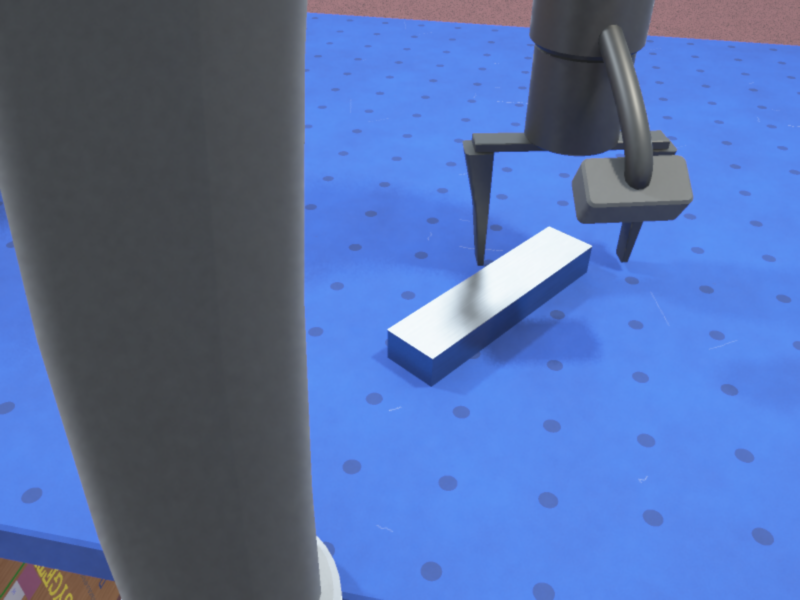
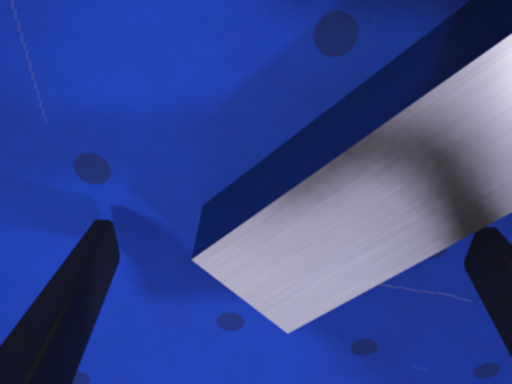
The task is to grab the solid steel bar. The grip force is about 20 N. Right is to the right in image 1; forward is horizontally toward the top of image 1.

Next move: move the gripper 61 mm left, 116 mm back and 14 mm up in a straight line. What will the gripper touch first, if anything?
The solid steel bar
